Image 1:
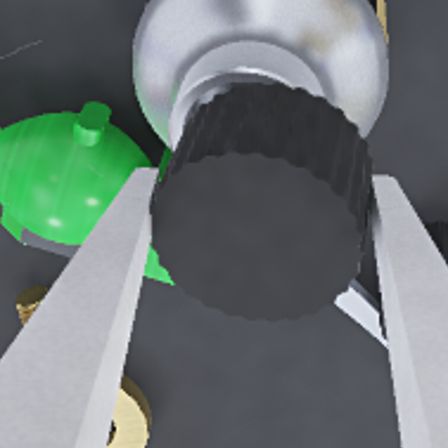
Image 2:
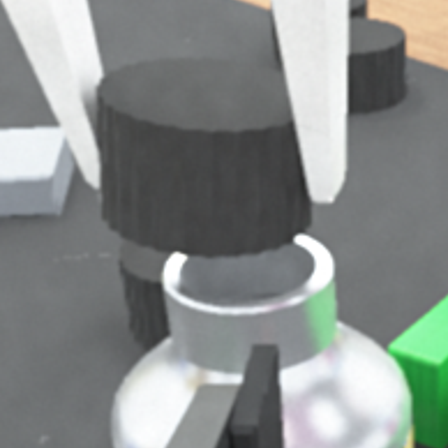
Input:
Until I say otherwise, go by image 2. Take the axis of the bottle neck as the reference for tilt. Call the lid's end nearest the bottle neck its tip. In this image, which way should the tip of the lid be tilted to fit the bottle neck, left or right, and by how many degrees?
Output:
Right, 7 degrees

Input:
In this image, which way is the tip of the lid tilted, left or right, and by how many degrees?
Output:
Left, 7 degrees

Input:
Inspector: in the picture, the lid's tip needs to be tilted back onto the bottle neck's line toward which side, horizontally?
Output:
Right

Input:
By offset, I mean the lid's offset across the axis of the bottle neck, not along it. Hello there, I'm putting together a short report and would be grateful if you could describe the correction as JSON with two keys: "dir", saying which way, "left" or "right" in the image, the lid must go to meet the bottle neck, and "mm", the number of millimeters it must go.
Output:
{"dir": "right", "mm": 6}

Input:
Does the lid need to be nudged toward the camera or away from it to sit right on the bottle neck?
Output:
Toward it

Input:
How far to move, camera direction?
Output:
3 mm toward the camera.

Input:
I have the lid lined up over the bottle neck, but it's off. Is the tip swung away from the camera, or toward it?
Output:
Toward the camera.

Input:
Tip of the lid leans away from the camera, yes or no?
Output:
No
